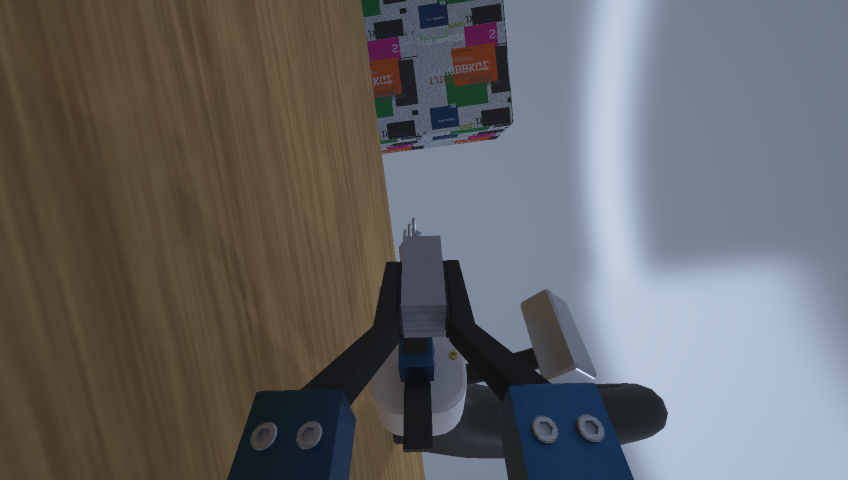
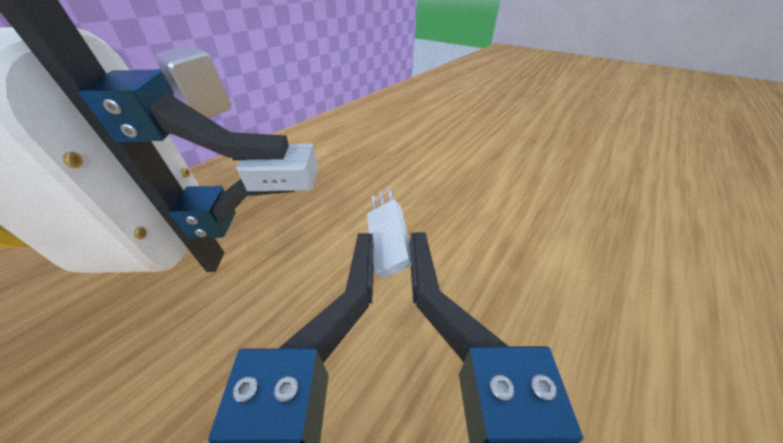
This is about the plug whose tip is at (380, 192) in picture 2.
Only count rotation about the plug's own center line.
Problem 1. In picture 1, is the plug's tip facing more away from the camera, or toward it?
toward
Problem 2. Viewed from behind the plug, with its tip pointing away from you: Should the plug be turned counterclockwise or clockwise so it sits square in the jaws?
clockwise
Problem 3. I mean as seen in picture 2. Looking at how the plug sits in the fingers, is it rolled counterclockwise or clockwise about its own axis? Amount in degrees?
29 deg counterclockwise
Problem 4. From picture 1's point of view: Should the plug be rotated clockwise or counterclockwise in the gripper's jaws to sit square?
counterclockwise
